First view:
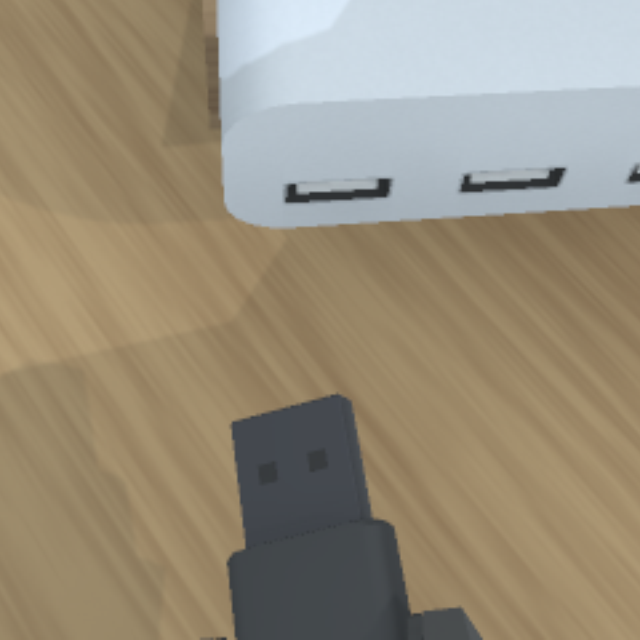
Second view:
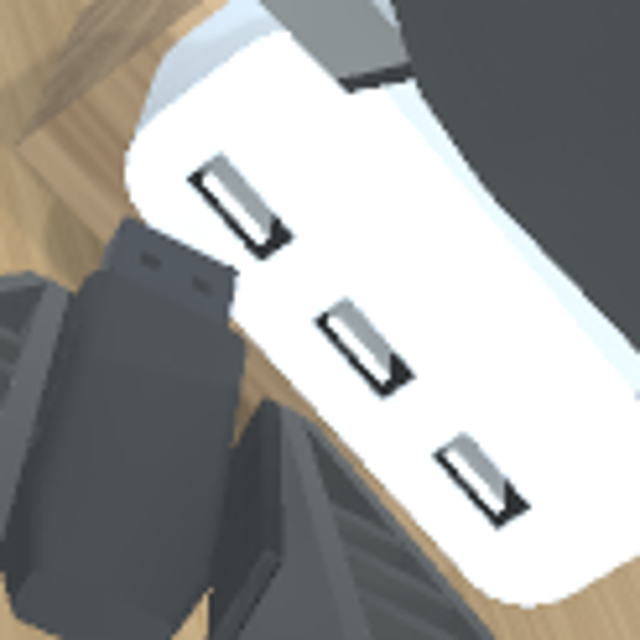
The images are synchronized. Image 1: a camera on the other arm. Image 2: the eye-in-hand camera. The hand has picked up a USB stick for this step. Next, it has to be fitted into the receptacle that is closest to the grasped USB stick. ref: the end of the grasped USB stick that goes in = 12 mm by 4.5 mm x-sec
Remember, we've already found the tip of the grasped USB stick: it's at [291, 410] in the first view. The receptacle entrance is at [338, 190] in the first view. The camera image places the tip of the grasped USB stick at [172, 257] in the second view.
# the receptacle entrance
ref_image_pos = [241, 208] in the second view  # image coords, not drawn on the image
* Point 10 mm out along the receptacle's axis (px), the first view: [346, 270]
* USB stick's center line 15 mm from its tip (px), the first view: [315, 571]
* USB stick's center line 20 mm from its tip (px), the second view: [144, 384]
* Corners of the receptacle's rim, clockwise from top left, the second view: [186, 178], [221, 152], [295, 237], [260, 262]
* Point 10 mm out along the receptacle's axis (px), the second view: [232, 248]
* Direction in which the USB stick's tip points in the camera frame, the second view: [0.08, -0.56, 0.82]
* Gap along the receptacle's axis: 25.0 mm
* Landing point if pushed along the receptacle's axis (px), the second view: [200, 155]
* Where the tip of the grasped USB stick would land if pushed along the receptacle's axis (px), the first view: [276, 192]
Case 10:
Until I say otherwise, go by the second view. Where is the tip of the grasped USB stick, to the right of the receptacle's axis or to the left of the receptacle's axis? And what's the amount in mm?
5.5 mm left
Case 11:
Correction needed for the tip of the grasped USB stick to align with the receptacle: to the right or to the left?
Right
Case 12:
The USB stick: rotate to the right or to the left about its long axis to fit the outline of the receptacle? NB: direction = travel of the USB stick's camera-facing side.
Right
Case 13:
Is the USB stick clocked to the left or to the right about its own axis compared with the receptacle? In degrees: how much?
22° left
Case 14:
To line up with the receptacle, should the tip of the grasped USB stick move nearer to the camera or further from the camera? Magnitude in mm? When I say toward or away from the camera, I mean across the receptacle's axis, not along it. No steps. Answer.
4.8 mm further
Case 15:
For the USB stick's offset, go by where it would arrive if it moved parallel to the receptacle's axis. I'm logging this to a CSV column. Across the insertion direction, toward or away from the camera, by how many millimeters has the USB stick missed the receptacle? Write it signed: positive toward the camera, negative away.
4.8
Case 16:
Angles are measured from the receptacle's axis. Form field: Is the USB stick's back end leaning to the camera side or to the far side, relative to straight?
The back end leans 7° to the far side.
